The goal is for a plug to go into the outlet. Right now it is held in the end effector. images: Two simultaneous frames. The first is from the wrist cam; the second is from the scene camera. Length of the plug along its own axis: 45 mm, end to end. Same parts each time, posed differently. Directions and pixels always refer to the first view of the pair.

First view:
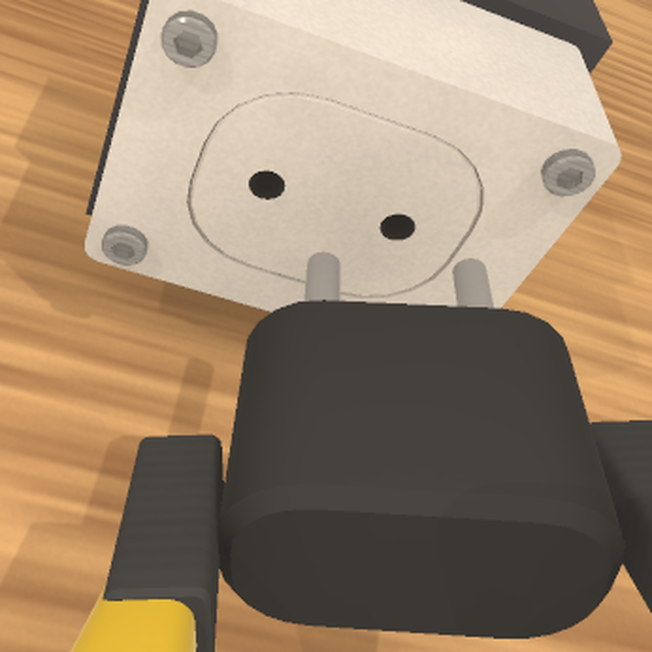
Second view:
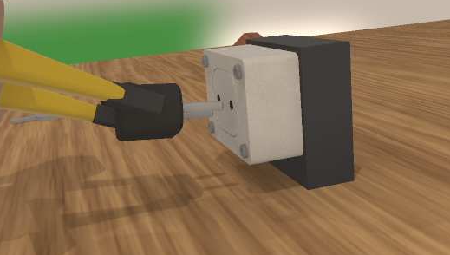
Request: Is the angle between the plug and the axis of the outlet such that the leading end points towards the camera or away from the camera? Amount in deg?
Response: 6 deg away

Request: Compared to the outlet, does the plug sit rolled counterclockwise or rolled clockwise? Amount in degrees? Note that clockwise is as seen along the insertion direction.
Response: 20 deg counterclockwise

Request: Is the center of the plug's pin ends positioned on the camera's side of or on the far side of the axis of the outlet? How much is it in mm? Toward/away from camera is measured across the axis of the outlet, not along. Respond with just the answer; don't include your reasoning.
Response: 4.7 mm to the far side

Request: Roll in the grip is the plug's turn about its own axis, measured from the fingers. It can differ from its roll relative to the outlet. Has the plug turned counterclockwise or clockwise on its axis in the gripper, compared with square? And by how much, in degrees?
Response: 1 deg clockwise

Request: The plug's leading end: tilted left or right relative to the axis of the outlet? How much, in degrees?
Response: 0 deg
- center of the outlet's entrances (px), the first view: (333, 206)
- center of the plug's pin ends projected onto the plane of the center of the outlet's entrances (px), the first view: (394, 231)
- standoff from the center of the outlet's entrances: 6.8 mm

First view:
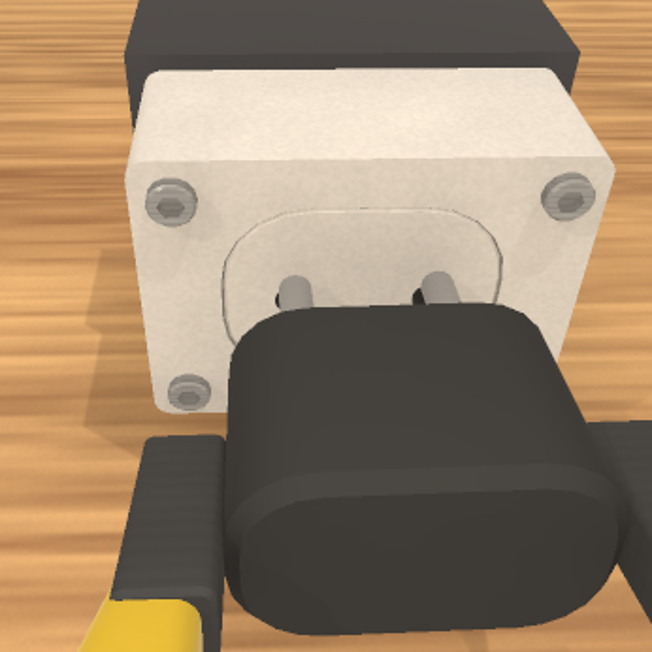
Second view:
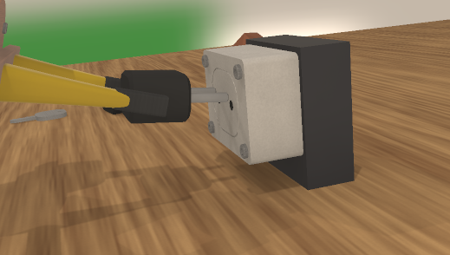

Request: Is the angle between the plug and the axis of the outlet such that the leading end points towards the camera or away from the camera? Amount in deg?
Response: 7 deg away

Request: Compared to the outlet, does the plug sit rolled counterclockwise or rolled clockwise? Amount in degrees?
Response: 1 deg counterclockwise

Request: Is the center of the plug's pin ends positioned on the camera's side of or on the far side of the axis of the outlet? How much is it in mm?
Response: 3.8 mm to the camera's side

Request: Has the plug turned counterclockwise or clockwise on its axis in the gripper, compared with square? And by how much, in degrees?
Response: 0 deg

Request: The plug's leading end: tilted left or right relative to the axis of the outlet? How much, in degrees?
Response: 1 deg left
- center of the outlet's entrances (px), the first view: (360, 298)
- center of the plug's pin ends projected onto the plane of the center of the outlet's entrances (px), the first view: (364, 277)
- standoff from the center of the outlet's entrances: 1.6 mm

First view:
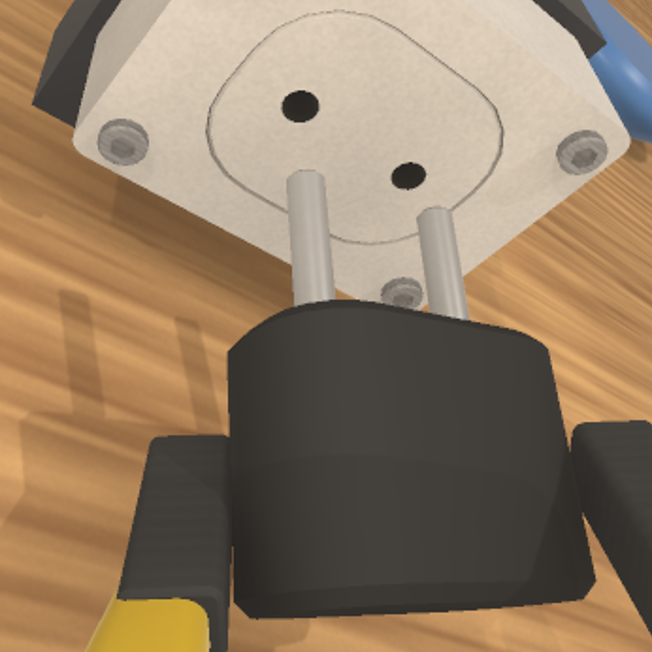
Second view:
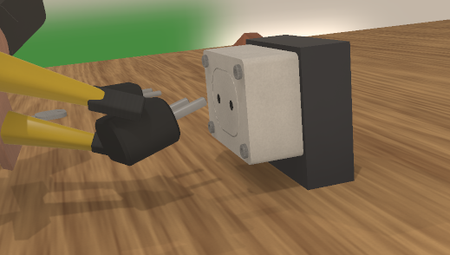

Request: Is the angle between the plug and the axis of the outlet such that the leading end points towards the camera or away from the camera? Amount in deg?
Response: 19 deg towards

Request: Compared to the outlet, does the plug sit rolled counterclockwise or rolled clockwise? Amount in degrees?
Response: 7 deg counterclockwise

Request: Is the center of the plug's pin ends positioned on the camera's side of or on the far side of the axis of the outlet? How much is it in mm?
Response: 2.4 mm to the camera's side

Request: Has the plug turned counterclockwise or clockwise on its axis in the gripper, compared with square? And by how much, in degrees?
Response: 32 deg clockwise
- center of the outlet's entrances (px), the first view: (356, 143)
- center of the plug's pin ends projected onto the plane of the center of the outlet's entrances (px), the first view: (360, 127)
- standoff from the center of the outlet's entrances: 13.6 mm

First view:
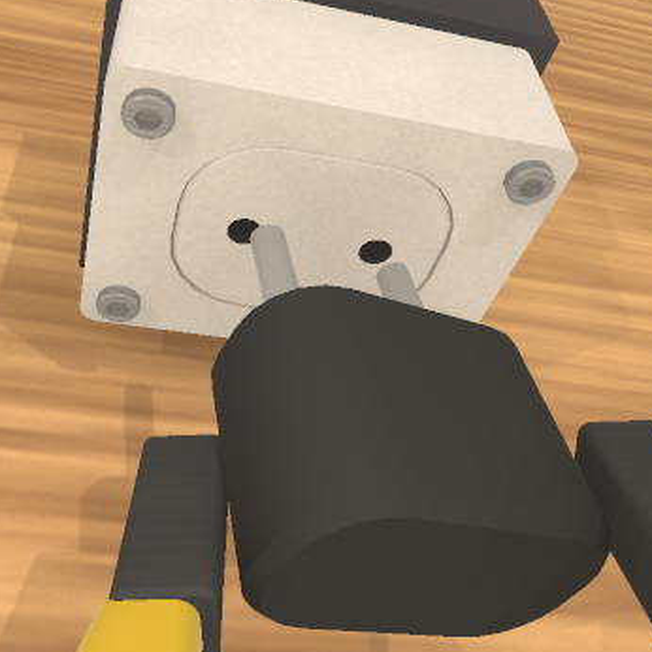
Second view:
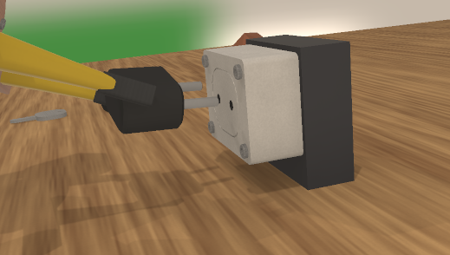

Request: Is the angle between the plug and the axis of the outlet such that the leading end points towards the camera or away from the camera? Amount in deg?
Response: 2 deg away

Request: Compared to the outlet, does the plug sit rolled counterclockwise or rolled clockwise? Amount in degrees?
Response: 14 deg clockwise

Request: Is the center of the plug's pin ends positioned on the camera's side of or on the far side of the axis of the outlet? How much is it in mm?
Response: 4.7 mm to the camera's side

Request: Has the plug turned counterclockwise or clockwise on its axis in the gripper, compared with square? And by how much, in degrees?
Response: 29 deg clockwise

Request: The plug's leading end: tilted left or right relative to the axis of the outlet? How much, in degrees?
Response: 8 deg left
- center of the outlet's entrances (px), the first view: (310, 242)
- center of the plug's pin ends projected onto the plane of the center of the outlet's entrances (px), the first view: (327, 215)
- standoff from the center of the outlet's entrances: 7.5 mm

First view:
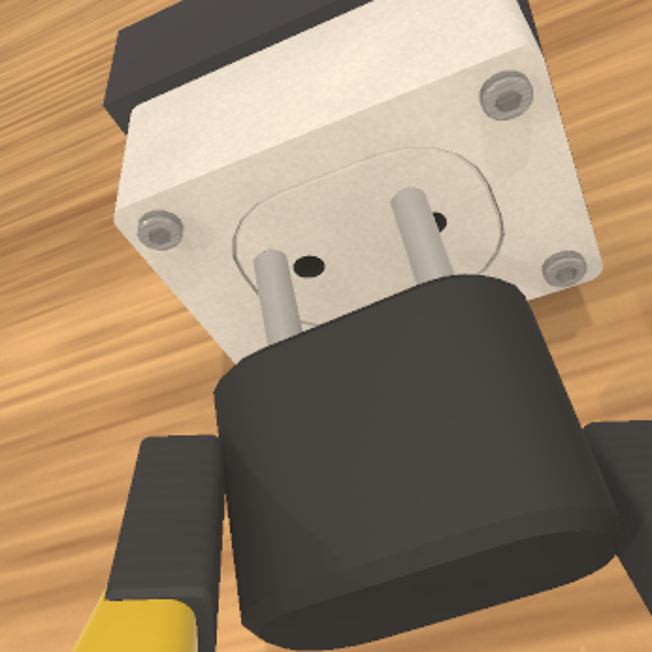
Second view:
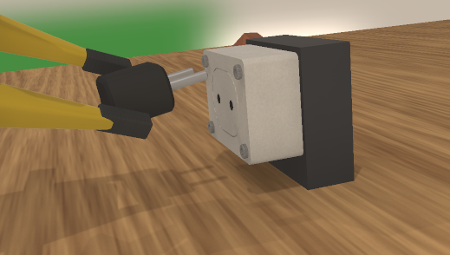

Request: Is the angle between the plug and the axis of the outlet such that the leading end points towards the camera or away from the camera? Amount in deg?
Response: 7 deg towards

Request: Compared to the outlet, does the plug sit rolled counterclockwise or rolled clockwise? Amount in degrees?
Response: 2 deg counterclockwise

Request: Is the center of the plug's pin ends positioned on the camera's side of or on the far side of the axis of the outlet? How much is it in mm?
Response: 14.7 mm to the camera's side

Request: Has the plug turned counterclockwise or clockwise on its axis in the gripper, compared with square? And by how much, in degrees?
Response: 26 deg counterclockwise

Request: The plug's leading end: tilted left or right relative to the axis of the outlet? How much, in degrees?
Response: 6 deg left
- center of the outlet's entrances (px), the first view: (368, 246)
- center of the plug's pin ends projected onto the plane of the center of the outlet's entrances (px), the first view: (330, 172)
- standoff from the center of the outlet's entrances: 10.9 mm
